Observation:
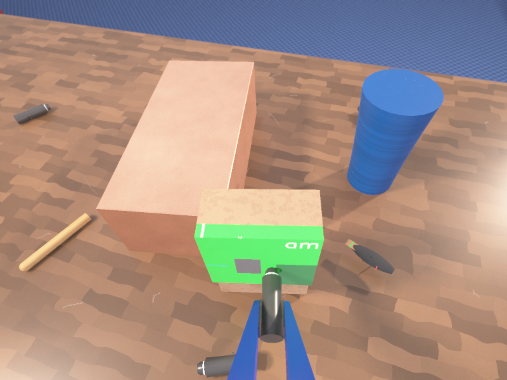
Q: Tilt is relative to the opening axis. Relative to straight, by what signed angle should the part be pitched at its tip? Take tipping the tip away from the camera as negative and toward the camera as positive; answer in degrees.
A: +8°

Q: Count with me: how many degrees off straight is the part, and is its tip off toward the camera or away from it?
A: 8 degrees, away from the camera.

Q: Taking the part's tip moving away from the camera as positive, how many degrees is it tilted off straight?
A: 8°

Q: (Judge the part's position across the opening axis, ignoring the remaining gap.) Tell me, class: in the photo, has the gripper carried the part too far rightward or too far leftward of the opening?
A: It has carried it too far leftward.

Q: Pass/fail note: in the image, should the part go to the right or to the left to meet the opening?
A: To the right
